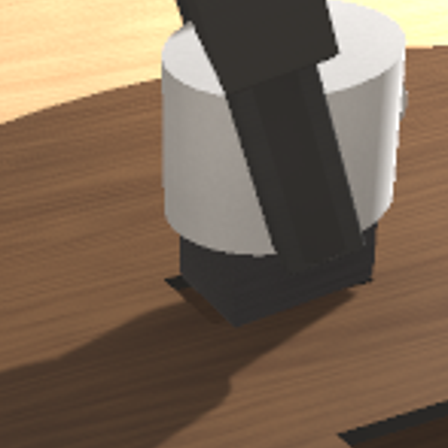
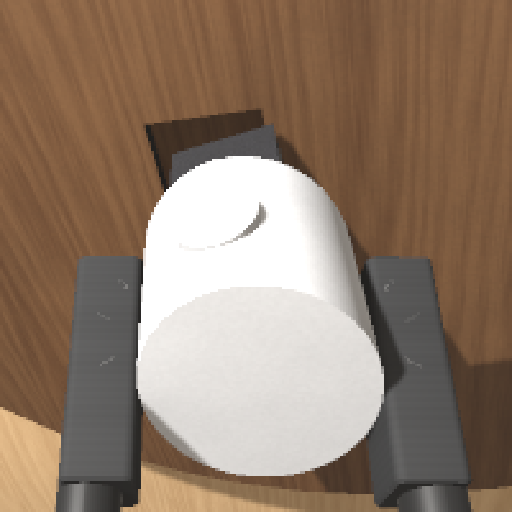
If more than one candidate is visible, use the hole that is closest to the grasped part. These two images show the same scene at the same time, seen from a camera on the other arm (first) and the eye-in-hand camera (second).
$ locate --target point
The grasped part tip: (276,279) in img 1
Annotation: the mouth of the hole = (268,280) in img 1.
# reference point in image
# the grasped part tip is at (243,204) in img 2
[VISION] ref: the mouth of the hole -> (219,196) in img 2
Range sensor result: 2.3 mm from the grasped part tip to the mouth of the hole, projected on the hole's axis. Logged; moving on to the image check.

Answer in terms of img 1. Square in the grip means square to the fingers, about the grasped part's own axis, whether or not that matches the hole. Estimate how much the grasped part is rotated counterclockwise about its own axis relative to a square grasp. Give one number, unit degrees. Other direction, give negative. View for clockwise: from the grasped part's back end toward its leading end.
19

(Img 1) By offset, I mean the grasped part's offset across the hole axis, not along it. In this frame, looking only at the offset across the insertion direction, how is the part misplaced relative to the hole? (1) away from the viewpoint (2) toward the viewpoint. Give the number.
2

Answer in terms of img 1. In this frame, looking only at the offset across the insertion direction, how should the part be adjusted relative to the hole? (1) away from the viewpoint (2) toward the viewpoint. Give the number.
1

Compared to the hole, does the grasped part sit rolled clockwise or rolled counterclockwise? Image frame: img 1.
counterclockwise

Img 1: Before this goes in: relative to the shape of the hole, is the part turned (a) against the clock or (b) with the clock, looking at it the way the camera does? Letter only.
a

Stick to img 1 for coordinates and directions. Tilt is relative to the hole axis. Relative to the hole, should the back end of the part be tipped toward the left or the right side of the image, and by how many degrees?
Toward the left side, 3 degrees

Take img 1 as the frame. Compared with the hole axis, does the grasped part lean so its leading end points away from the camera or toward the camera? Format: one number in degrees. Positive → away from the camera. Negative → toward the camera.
9

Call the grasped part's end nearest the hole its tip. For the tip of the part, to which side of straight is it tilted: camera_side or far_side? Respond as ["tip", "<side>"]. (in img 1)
["tip", "far_side"]
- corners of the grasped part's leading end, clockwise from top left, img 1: (184,279), (314,235), (368,280), (235,327)
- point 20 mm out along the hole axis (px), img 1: (264,180)
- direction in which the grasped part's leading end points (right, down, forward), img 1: [-0.01, 0.78, 0.62]
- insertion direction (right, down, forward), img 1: [0.04, 0.87, 0.49]
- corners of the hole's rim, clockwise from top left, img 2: (143,124), (261,108), (286,259), (186,266)
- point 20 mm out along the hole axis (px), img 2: (203,263)
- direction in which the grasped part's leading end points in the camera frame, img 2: [0.01, -0.73, 0.68]
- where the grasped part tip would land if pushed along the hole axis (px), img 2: (245,197)
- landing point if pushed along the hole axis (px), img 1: (276,291)
